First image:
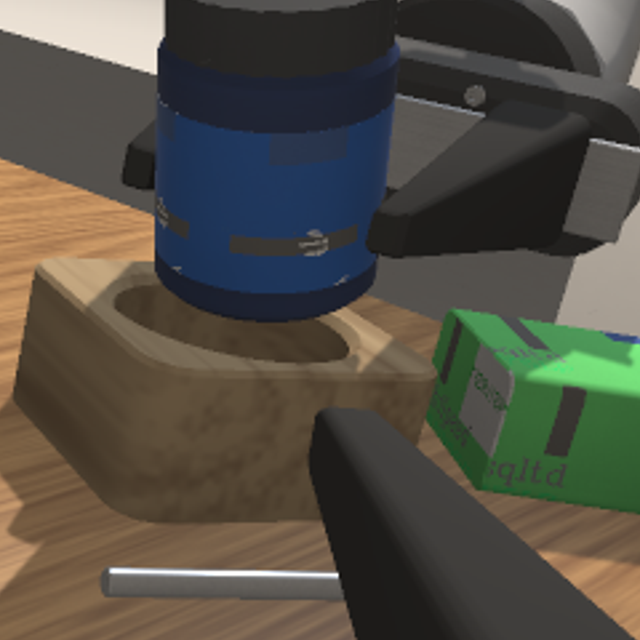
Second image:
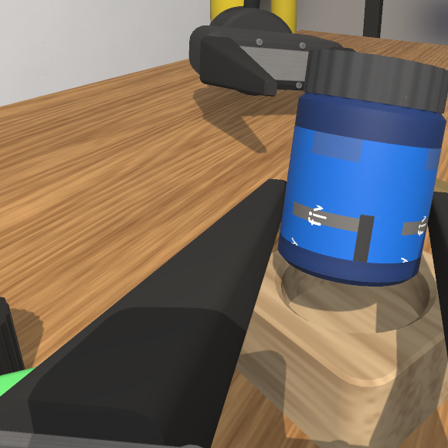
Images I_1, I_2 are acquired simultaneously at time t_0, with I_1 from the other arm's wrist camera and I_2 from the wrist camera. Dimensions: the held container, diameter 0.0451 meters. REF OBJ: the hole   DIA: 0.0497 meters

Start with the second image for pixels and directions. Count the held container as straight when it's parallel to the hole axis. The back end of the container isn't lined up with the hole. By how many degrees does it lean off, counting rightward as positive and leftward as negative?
+5°
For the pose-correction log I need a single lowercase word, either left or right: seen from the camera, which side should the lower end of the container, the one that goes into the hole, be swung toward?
right
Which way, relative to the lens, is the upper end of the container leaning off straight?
Away from the lens
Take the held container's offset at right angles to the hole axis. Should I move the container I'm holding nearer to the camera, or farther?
I should move it farther.
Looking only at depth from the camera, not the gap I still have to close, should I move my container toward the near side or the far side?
Toward the far side.
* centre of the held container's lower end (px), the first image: x=263, y=273
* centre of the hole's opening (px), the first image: x=232, y=314
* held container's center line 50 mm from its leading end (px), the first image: x=277, y=41
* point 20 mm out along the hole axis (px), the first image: x=253, y=223
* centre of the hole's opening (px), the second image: x=355, y=279
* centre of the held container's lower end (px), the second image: x=347, y=261
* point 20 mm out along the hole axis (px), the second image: x=360, y=226
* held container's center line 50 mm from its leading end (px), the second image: x=372, y=104
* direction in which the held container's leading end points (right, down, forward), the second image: [-0.15, 0.98, 0.15]
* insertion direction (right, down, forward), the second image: [-0.06, 0.91, 0.40]
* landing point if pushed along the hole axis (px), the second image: x=345, y=285
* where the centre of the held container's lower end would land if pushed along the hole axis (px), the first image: x=253, y=314
